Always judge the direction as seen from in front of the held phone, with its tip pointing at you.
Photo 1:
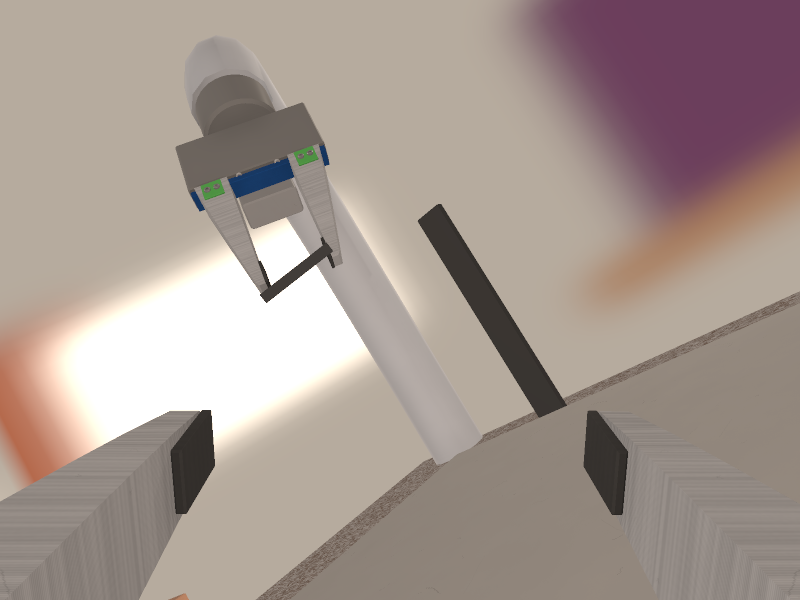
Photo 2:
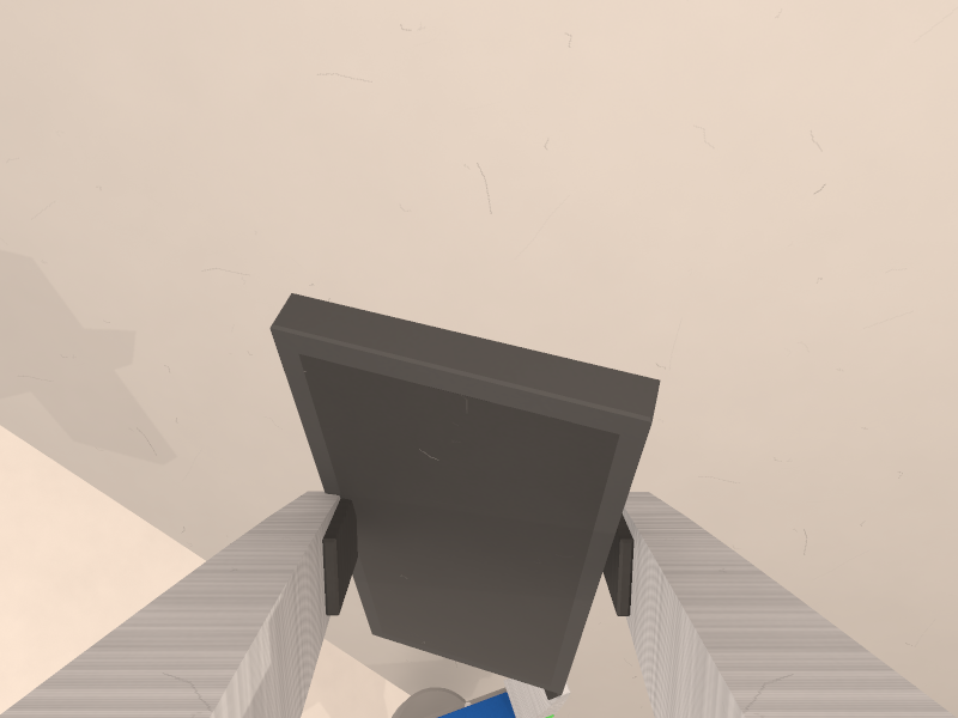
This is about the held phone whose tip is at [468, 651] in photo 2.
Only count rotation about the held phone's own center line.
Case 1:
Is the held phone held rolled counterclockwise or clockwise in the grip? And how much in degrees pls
17° counterclockwise
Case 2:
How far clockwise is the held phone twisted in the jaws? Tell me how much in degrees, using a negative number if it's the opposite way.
-17
